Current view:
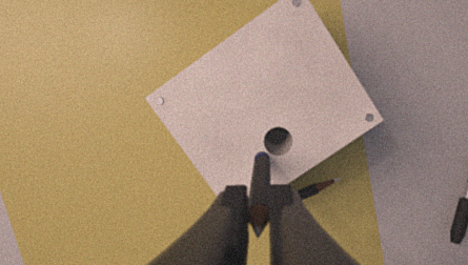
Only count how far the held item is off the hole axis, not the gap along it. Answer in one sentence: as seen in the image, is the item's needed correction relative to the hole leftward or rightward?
Its needed correction is rightward.

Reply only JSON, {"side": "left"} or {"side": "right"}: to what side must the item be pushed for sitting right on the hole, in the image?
{"side": "right"}

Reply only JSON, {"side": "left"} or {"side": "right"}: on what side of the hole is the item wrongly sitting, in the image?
{"side": "left"}

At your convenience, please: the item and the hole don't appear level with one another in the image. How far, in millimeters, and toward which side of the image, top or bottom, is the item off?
Toward the bottom, 9.1 mm

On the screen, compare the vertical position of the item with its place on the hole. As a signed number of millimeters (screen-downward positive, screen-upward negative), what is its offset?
+9.1 mm
